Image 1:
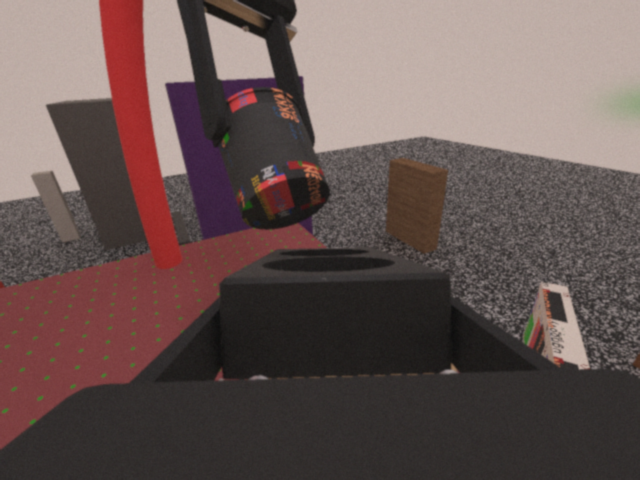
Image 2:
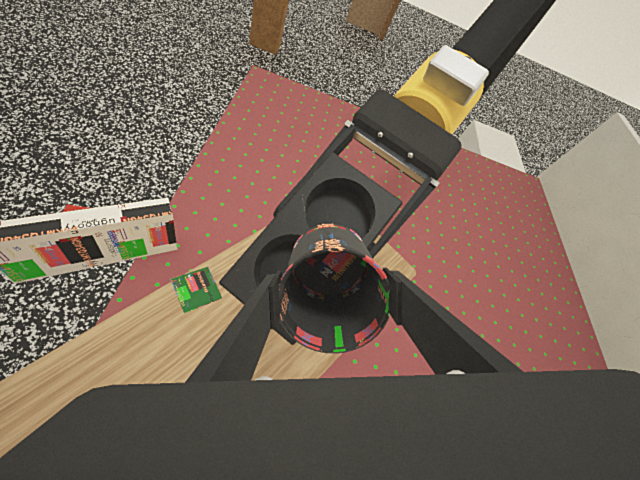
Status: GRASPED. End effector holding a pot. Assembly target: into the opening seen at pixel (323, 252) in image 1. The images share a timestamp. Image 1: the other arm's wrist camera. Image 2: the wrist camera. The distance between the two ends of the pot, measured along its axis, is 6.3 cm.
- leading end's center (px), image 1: (287, 206)
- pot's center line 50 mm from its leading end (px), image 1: (263, 141)
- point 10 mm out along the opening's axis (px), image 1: (323, 236)
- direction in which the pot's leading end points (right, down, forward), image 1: [0.34, 0.87, -0.36]
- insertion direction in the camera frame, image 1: [0.02, 1.00, 0.04]
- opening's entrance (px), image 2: (291, 270)
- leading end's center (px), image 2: (329, 260)
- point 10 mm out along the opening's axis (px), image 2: (290, 268)
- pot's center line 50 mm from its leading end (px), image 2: (333, 292)
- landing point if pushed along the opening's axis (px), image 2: (328, 267)
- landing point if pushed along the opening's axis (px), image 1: (288, 255)
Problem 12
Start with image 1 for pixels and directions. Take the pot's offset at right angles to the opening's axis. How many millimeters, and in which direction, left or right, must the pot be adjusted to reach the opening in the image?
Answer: 21.9 mm, right
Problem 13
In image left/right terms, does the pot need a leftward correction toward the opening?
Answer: No
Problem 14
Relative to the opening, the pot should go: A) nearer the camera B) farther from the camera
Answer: B
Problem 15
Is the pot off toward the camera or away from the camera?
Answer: toward the camera
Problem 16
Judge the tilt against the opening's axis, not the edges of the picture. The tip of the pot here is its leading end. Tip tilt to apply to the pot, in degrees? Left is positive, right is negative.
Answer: +18°
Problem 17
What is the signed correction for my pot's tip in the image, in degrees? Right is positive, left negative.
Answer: -18°
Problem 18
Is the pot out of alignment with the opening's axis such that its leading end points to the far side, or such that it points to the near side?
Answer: near side
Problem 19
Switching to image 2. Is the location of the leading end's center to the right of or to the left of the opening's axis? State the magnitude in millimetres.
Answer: right, 29.2 mm
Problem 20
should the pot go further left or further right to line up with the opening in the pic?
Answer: further left
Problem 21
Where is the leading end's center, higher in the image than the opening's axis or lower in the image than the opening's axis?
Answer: higher
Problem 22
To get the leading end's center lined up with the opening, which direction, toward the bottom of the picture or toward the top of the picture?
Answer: down
